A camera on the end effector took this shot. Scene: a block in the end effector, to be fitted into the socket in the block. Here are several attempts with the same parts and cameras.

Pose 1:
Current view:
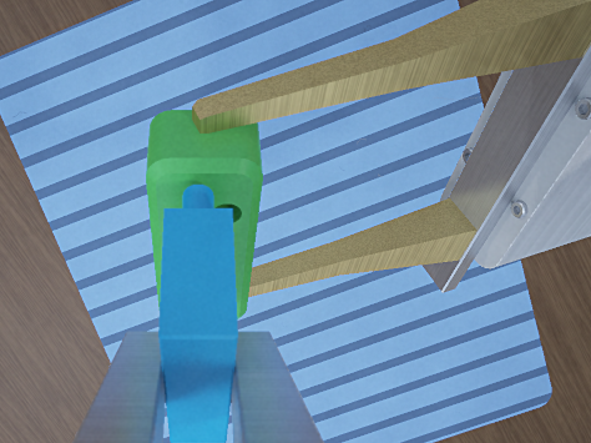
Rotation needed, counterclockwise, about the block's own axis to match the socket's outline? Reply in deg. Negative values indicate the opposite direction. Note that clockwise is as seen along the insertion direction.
0

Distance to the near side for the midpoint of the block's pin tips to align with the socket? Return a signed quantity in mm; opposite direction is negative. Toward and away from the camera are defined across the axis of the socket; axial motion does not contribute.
-8.4
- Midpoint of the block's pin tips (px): (198, 241)

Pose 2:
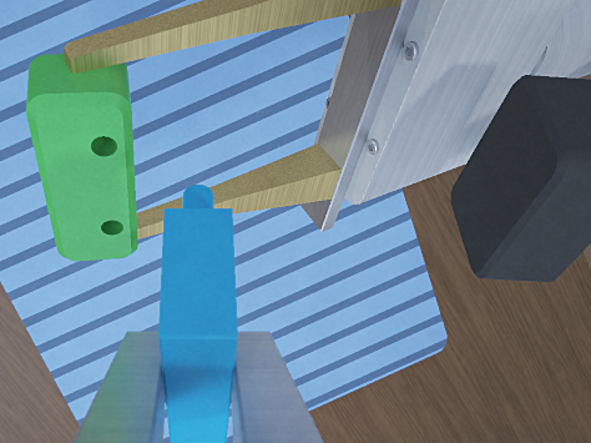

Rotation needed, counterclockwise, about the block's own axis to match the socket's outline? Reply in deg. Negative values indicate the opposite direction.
-3

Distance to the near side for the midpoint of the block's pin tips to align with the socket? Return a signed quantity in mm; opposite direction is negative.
-11.0
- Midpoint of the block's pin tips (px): (198, 241)

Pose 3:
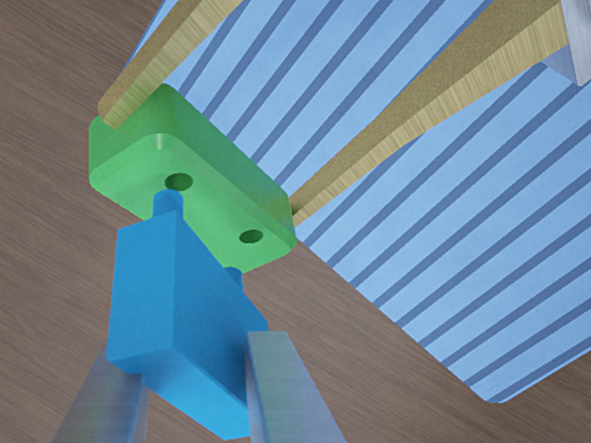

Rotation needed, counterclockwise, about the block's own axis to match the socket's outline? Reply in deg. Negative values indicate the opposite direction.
11

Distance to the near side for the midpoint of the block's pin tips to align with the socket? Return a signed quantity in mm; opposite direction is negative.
-6.7
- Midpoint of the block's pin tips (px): (201, 238)
